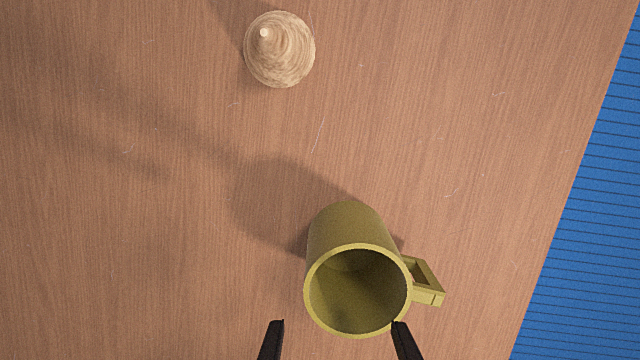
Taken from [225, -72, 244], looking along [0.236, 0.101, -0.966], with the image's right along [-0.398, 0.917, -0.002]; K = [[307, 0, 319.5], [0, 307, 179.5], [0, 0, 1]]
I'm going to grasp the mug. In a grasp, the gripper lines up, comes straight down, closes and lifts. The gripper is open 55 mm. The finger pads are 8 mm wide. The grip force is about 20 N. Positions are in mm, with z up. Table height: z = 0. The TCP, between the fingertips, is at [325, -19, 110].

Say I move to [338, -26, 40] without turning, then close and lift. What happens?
It's held firmly, and lifts cleanly.

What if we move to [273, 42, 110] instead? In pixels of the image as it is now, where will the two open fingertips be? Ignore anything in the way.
[437, 285] and [548, 286]

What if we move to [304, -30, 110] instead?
[280, 284] and [390, 285]

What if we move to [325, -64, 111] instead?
[200, 296] and [310, 297]

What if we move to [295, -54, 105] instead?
[243, 247] and [354, 248]
